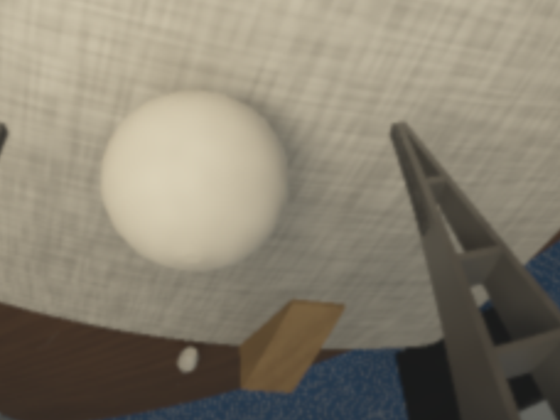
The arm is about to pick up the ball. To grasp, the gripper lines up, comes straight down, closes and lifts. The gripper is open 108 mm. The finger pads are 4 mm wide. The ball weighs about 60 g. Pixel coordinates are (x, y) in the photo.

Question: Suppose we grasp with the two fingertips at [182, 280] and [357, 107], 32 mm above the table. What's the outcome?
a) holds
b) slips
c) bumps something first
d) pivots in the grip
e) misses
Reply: b
